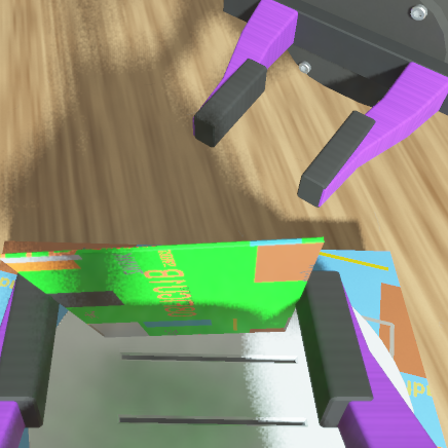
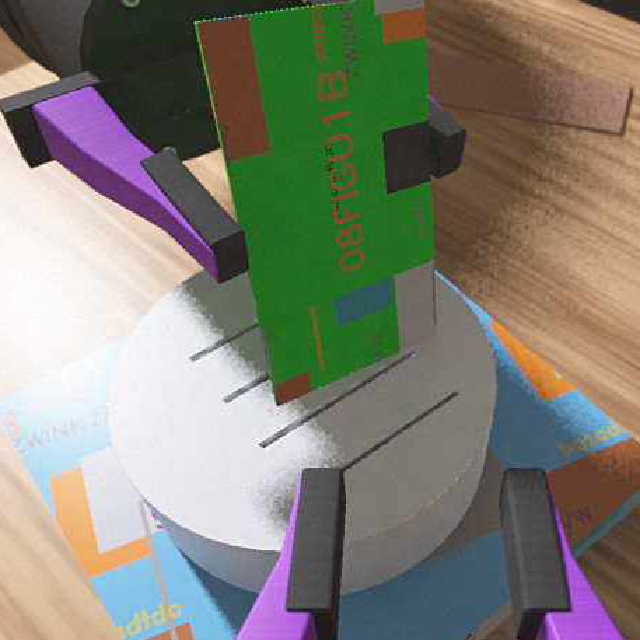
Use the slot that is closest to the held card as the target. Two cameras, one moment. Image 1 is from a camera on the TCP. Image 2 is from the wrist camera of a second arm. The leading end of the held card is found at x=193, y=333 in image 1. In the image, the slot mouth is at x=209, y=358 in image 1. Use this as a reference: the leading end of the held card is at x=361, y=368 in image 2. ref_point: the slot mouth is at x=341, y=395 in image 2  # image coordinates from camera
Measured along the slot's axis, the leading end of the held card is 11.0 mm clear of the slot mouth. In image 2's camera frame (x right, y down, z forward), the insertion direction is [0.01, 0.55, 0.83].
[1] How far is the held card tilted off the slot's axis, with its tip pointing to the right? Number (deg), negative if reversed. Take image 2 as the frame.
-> 1
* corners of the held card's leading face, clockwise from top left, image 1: x=109, y=334, x=280, y=328, x=280, y=331, x=109, y=337
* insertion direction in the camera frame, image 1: [-0.04, 0.61, 0.79]
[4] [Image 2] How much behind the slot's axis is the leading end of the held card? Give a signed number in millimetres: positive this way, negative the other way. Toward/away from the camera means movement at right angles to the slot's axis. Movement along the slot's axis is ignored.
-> 0.7
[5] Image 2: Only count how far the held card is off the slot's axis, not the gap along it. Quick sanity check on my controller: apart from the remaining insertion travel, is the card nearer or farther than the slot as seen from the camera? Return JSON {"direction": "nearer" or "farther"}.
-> {"direction": "farther"}
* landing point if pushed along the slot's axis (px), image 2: x=363, y=391
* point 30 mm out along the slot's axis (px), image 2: x=332, y=326
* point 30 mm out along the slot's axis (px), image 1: x=222, y=310
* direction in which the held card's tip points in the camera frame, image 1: [0.13, 0.33, 0.94]
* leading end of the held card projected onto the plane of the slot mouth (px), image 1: x=190, y=349
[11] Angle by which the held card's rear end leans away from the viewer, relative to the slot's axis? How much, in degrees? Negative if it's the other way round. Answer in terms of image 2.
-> 21
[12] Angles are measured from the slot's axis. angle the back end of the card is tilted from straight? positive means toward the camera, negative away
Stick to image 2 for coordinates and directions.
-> -21°
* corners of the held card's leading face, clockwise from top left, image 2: x=280, y=403, x=431, y=335, x=433, y=337, x=282, y=405
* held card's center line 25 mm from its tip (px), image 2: x=352, y=285
